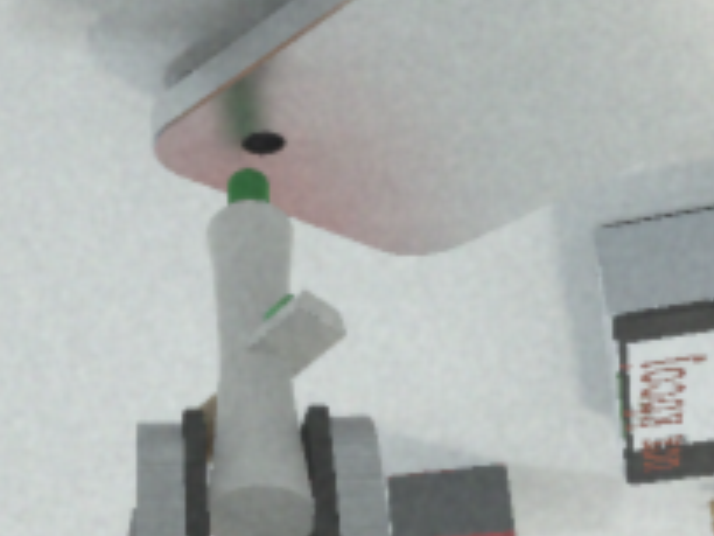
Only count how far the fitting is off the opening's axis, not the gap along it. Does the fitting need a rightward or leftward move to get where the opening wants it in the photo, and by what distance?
Rightward, 2.1 mm
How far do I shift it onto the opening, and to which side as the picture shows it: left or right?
2.1 mm to the right
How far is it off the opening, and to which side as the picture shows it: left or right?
2.1 mm to the left
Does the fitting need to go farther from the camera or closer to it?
Closer to the camera, by 4.6 mm.
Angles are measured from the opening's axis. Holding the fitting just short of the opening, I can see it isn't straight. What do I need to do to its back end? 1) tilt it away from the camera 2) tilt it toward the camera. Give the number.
1
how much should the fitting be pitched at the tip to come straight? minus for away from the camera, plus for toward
+24°
